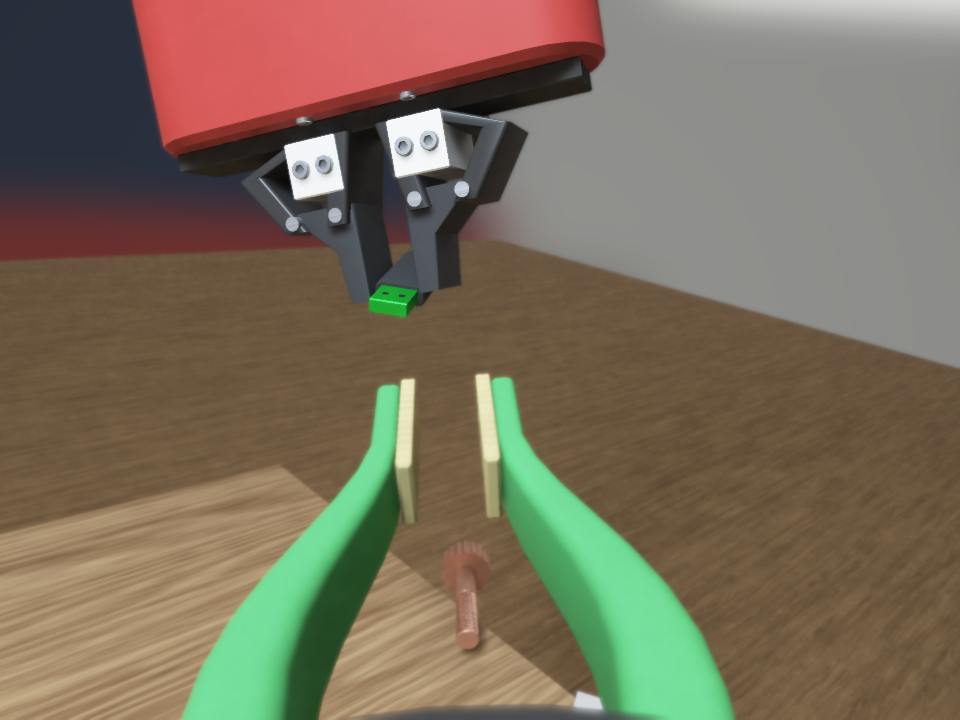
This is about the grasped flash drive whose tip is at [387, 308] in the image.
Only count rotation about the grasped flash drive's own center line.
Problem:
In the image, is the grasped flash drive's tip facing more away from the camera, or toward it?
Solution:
Toward
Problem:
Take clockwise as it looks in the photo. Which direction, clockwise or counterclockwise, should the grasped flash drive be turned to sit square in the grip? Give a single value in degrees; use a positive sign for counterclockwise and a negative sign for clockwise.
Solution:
+19
